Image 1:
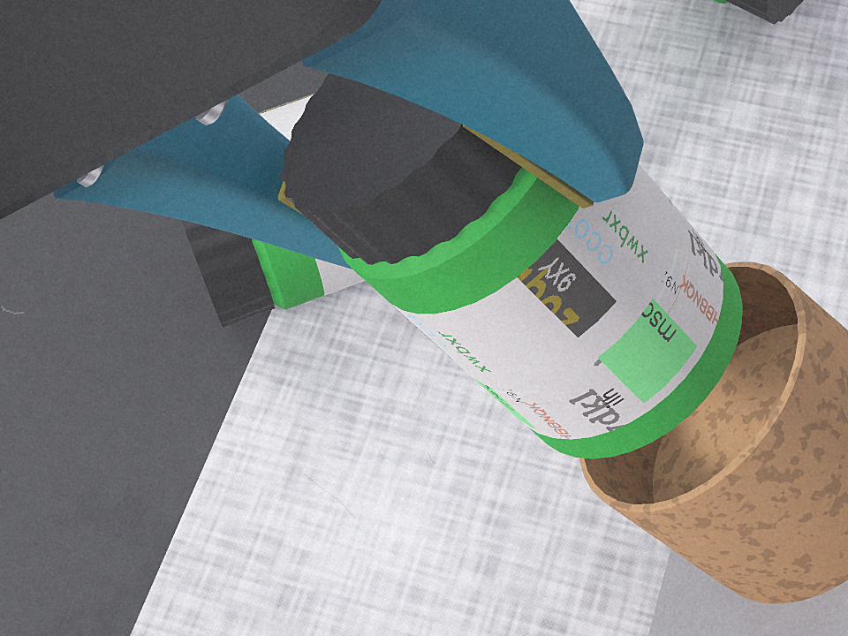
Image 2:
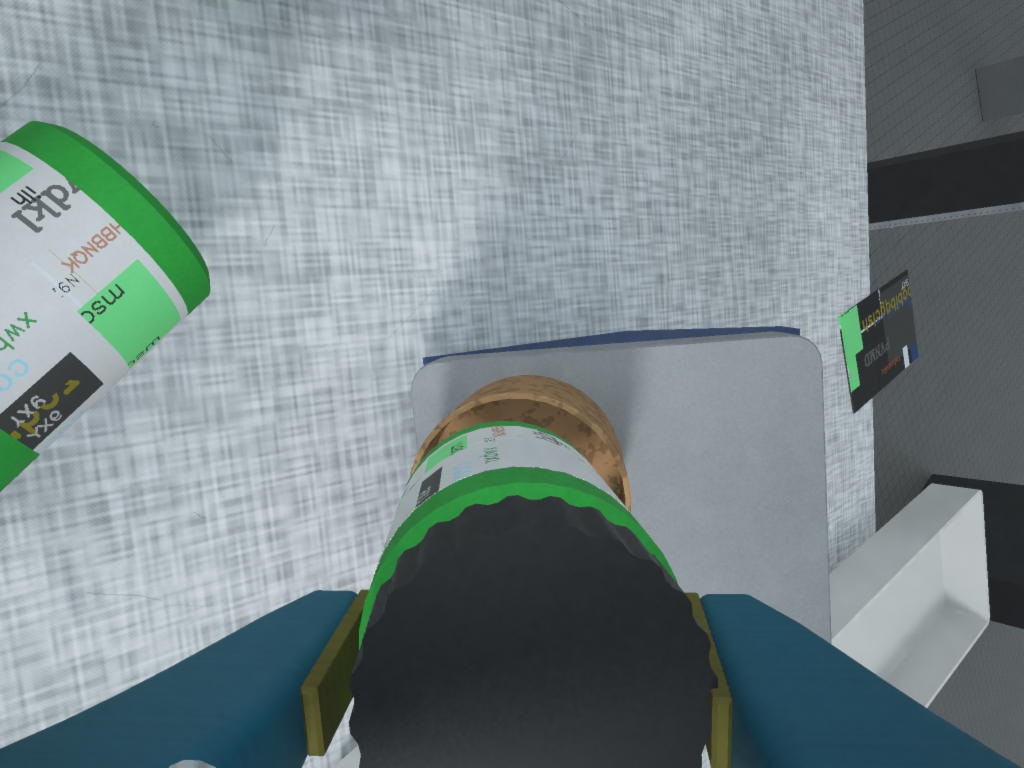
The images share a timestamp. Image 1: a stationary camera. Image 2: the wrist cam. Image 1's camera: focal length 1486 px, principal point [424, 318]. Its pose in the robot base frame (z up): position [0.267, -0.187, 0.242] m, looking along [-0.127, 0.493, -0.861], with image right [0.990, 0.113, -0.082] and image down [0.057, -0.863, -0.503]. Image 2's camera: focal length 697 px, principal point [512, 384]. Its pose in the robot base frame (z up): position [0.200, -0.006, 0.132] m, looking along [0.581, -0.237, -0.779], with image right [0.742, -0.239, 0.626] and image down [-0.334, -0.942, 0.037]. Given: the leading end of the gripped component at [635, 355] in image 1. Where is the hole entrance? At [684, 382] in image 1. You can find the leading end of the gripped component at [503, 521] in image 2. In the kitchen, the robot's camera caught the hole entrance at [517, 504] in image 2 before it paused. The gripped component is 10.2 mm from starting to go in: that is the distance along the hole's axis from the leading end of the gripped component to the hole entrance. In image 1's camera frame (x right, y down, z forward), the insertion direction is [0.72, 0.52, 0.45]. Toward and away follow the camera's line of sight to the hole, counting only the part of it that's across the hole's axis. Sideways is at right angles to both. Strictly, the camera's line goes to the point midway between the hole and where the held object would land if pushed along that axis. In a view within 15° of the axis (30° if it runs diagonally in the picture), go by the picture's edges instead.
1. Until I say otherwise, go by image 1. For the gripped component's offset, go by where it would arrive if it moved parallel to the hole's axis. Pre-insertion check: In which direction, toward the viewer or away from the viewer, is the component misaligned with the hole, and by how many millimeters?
Away from the viewer, 1.4 mm
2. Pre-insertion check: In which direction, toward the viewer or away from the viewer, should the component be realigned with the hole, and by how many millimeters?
Toward the viewer, 1.4 mm
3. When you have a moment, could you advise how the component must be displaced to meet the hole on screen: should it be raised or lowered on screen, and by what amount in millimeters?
Raised, 1.5 mm
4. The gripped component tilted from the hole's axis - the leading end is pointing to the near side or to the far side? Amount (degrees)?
Far side, 7 deg
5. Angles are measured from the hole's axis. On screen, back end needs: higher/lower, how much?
Lower, 6°
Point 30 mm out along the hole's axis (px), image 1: [563, 288]
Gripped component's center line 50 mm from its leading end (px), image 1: [457, 173]
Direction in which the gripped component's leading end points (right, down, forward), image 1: [0.61, 0.55, 0.57]
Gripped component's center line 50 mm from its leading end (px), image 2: [523, 633]
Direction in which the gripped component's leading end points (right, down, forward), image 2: [-0.07, -0.10, 0.99]
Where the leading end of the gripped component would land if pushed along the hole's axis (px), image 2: [508, 507]
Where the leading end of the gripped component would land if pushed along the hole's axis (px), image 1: [674, 386]
